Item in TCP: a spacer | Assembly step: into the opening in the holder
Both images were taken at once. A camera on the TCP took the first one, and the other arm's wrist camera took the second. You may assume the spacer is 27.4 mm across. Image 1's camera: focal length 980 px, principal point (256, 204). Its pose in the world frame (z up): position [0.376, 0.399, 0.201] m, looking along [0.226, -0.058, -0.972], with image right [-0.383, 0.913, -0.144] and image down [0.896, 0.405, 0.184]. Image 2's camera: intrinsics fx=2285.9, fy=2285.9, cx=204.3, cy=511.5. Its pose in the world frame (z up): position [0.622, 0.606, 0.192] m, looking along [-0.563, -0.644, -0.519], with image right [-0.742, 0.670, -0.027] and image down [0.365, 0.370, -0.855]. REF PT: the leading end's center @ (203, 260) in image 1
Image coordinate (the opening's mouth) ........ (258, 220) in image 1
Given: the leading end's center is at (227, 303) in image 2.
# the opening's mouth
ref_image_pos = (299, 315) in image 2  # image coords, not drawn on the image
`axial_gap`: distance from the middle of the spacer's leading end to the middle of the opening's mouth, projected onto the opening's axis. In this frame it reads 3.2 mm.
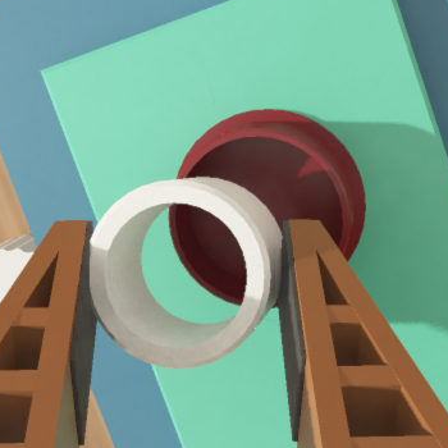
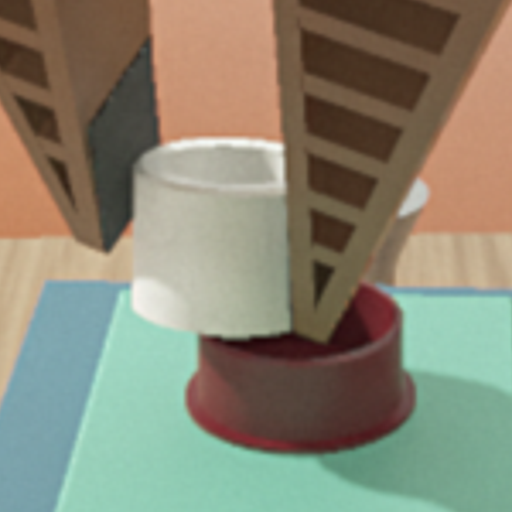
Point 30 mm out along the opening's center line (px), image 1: (226, 265)
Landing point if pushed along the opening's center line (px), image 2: (227, 323)
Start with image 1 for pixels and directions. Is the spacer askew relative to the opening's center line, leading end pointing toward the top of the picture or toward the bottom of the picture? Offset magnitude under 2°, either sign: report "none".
Down
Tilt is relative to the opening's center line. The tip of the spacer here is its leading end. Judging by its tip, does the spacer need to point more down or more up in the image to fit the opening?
up
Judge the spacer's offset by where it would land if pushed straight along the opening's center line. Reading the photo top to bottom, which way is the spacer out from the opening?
Toward the bottom
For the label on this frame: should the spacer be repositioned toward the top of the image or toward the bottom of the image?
Top
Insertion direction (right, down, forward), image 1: [0.14, -0.18, 0.97]
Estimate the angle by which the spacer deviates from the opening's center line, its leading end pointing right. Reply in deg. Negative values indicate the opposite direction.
0
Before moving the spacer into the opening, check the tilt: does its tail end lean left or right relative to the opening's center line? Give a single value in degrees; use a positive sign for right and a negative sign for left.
0
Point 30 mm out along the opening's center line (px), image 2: (298, 120)
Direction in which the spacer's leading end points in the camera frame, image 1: [0.14, -0.05, 0.99]
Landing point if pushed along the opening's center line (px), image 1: (207, 255)
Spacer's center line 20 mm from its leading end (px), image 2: (232, 168)
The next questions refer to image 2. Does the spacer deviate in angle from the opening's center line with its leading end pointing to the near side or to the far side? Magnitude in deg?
Near side, 7°
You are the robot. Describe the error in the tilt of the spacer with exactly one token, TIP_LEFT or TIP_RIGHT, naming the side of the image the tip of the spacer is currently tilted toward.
TIP_LEFT
